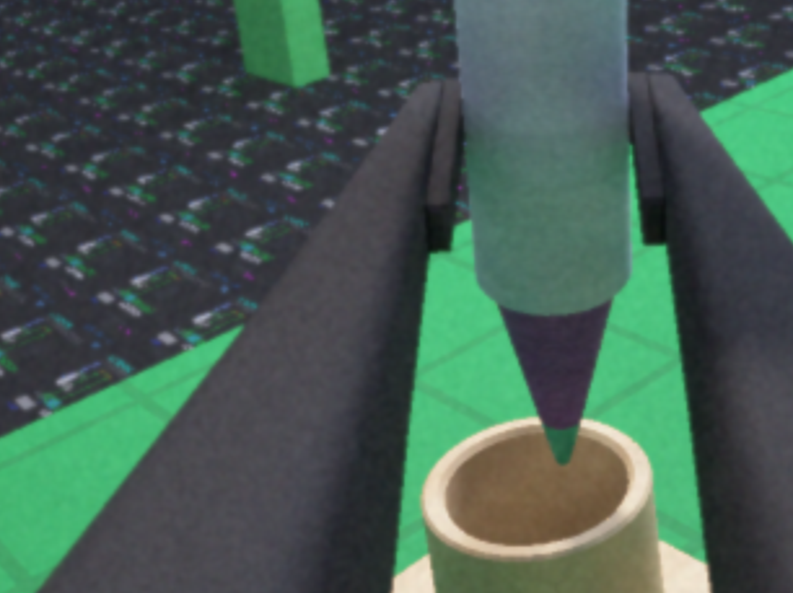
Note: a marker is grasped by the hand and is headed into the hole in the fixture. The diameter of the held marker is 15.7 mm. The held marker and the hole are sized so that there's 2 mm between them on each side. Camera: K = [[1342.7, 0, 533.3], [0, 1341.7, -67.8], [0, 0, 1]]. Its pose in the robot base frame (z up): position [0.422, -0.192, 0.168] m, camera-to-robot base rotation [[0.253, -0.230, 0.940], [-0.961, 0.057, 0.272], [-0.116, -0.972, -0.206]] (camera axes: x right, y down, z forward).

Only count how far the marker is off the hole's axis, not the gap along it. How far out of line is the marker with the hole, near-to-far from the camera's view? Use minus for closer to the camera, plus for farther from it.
+1 mm
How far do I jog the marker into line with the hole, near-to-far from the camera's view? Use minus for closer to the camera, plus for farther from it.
-1 mm
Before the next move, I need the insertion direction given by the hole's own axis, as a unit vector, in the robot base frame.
[0.00, 0.00, -1.00]
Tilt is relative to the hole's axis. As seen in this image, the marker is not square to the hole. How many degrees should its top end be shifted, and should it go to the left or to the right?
3 degrees, to the left
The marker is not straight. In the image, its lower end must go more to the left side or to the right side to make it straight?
right
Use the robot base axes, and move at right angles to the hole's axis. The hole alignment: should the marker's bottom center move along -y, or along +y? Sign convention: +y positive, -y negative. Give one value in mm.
3
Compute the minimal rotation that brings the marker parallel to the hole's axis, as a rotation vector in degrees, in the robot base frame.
[-6, 7, 0]
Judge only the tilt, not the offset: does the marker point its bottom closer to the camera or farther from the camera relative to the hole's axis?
Farther
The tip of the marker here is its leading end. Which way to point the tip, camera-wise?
Toward the camera.
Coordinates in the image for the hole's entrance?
(535, 480)
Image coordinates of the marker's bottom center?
(563, 460)
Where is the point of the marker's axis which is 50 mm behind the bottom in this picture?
(541, 28)
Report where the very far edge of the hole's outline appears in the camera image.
(530, 428)
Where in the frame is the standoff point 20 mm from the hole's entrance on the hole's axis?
(513, 306)
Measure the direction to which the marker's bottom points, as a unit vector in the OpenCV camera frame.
[0.05, 0.94, 0.34]
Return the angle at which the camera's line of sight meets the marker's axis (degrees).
48 degrees
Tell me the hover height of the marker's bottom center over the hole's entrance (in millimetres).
1 mm
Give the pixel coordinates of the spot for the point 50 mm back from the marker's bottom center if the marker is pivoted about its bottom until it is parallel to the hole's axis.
(506, 5)
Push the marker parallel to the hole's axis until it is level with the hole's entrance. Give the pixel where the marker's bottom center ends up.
(564, 472)
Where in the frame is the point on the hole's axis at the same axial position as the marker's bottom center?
(534, 468)
